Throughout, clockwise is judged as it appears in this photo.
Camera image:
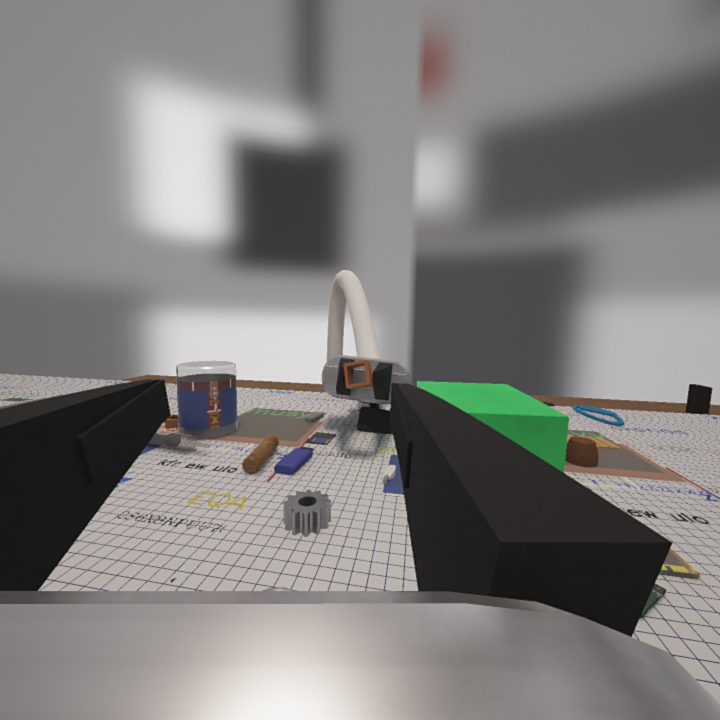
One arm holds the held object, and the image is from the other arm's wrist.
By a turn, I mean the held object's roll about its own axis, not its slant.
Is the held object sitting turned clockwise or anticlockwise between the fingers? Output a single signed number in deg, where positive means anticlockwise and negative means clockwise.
15

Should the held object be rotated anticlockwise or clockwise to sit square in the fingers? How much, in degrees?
15° clockwise
